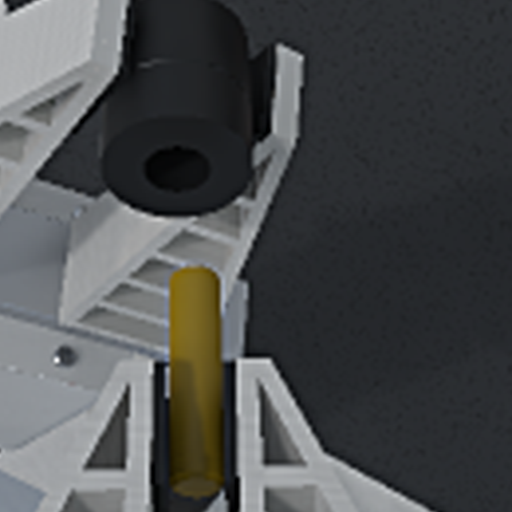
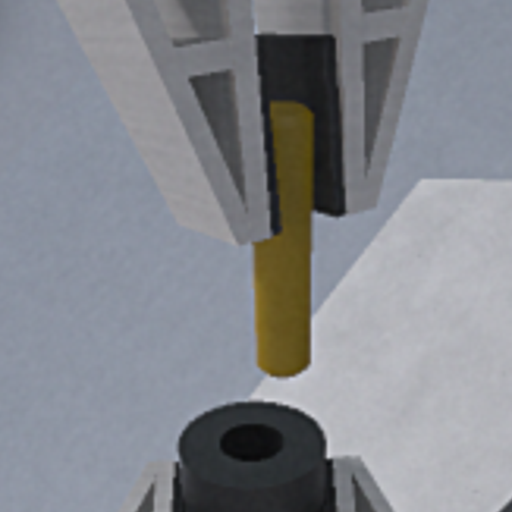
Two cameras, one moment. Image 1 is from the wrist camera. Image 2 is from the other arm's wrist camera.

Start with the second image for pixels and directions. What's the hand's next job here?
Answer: Move the gripped peg 4.7 mm to the left and 3.5 mm away from the viewer. Then push it straight in.
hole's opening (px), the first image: [177, 169]
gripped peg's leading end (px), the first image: [194, 276]
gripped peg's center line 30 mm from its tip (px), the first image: [196, 469]
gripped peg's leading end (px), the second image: [283, 367]
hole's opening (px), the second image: [251, 442]
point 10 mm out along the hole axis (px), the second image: [249, 383]
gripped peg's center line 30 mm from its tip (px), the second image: [280, 134]
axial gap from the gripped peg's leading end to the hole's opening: 14.7 mm
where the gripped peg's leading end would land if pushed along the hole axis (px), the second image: [284, 455]
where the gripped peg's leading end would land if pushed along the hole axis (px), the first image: [193, 194]

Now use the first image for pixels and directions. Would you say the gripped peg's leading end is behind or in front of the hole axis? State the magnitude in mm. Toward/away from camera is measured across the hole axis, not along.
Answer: behind, 5.4 mm

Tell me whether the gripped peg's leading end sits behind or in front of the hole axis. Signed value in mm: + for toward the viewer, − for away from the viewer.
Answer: -5.4
